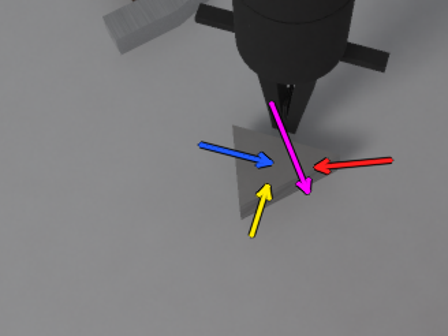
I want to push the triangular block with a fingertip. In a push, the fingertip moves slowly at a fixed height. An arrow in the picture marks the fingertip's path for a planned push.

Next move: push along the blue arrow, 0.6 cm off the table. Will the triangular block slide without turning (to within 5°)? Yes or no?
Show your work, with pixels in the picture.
The push goes from (200, 144) to (269, 162).
In the picture, it goes mostly right.
The center of mass is at (270, 169). Projected to the push's height, it's at (270, 174).
The push's line passes above the center of mass.
Pushing right, above the center of mass, turns it clockwise.
Answer: No
